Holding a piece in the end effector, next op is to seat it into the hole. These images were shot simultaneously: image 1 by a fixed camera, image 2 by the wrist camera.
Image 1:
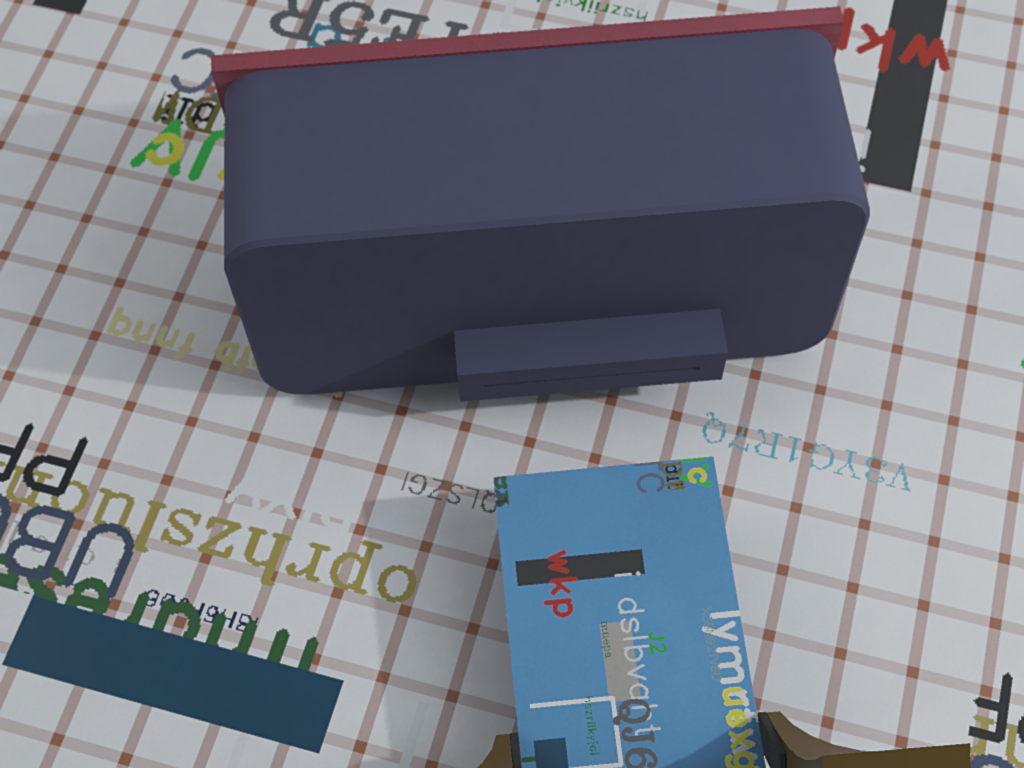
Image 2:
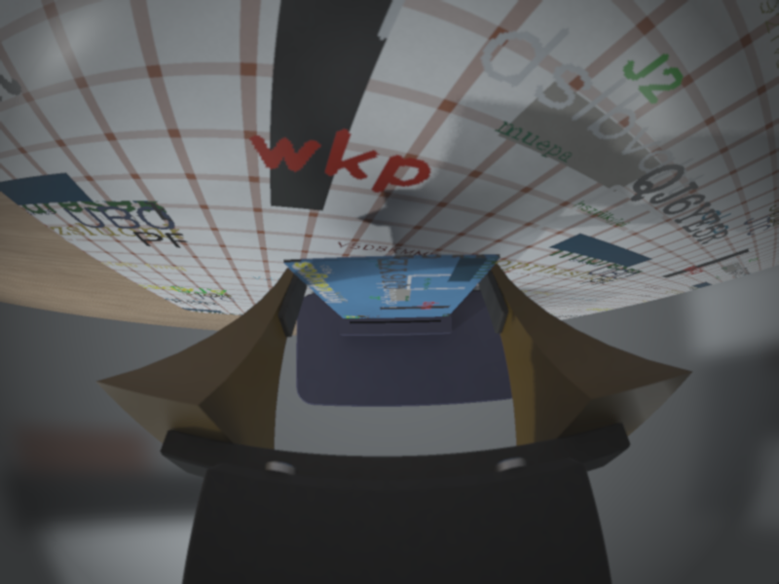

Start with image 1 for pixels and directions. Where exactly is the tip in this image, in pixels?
x=603, y=467
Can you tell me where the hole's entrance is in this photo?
x=592, y=377
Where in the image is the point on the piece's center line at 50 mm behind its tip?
x=630, y=667
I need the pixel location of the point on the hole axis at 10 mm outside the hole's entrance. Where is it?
x=596, y=412
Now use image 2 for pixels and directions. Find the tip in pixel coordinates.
x=395, y=316
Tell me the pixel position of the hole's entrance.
x=395, y=321
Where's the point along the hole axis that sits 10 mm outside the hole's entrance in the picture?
x=395, y=319
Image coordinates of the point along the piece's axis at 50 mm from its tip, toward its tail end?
x=393, y=293
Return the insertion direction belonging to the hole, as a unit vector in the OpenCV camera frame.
[0.03, 0.22, 0.97]
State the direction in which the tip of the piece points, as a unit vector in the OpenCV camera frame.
[0.04, 0.26, 0.97]
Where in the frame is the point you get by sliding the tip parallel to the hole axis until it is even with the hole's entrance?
x=395, y=322
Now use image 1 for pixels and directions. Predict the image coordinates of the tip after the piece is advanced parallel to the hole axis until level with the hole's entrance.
x=592, y=377
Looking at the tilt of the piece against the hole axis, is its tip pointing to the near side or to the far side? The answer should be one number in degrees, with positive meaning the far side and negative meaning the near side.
-2
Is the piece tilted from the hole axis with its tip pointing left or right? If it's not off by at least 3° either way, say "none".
none
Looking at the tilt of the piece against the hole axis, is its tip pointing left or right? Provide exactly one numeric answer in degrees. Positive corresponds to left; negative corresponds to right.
0
